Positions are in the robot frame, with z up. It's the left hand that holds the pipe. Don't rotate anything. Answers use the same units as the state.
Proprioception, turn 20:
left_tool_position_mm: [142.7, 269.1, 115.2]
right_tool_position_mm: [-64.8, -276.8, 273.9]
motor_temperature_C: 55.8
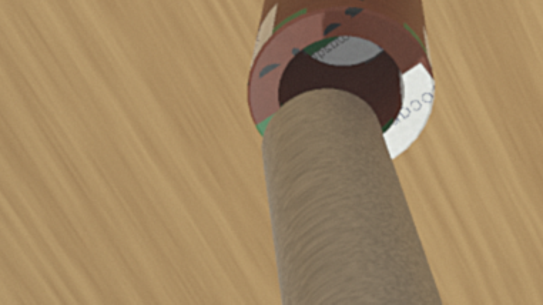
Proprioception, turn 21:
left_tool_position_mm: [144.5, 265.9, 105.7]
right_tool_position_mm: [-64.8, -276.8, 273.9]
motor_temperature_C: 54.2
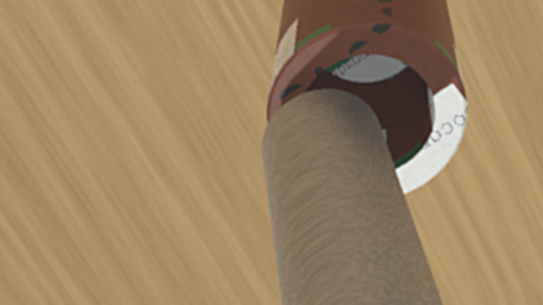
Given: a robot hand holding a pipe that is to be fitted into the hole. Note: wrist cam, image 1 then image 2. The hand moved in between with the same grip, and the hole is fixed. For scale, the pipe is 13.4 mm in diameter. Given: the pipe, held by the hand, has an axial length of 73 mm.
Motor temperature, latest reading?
54.2 C

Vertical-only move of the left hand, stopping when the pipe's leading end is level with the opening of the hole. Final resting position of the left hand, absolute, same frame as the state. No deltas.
[144.5, 265.9, 102.6]
